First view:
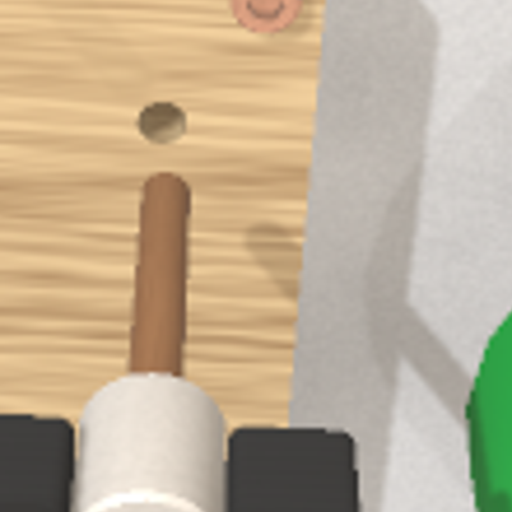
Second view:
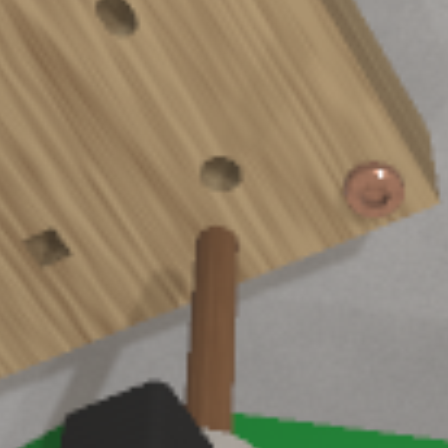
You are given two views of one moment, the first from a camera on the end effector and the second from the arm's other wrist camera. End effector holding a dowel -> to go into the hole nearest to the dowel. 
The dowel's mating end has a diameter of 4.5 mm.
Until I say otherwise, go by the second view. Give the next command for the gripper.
Move the dowel 0.8 mm closer to the camera. Then slide it straight in.
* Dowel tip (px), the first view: (166, 193)
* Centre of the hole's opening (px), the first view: (162, 123)
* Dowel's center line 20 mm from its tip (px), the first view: (158, 325)
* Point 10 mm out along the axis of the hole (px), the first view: (159, 179)
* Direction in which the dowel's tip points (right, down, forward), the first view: [0.05, -0.51, 0.86]
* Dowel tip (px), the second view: (217, 243)
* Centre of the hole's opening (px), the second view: (220, 174)
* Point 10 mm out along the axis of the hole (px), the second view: (217, 228)
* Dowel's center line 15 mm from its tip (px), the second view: (212, 336)
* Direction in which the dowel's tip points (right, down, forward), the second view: [0.10, -0.48, 0.87]
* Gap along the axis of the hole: 11.6 mm
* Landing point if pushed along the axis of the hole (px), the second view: (220, 180)
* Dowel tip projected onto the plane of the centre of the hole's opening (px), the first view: (169, 127)
